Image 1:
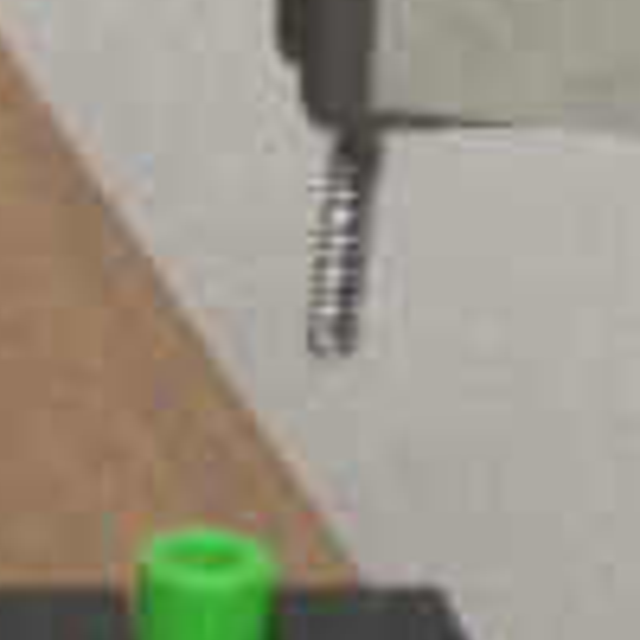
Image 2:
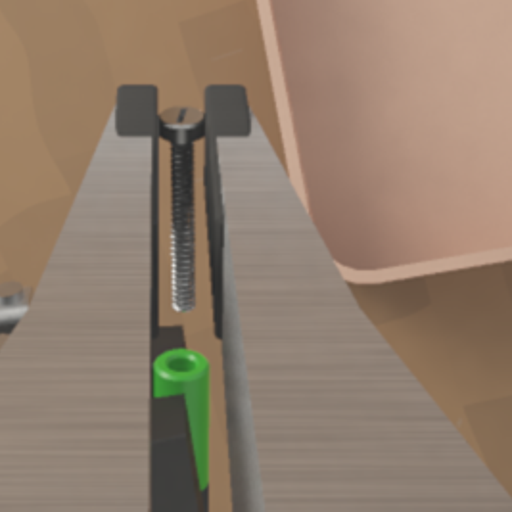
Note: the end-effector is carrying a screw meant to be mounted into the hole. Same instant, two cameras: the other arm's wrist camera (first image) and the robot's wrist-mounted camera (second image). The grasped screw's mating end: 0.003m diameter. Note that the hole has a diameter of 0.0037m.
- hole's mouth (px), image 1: [204, 552]
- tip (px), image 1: [330, 352]
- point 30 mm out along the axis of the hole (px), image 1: [240, 13]
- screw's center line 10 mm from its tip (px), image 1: [353, 173]
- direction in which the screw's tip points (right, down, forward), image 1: [-0.07, 0.92, 0.38]
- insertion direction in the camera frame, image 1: [-0.03, 0.93, 0.37]
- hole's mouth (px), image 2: [181, 362]
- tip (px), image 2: [184, 306]
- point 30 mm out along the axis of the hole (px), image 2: [181, 150]
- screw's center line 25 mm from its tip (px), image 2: [181, 122]
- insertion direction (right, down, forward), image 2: [0.01, 0.94, 0.33]
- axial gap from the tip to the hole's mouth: 11.7 mm
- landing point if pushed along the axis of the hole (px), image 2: [184, 388]
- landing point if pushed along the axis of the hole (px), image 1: [313, 553]
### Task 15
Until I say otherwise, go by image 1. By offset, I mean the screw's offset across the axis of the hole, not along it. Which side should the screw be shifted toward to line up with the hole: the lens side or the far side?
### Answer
the lens side
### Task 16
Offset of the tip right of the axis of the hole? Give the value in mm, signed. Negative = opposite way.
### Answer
5.8
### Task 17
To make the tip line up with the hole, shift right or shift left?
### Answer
left
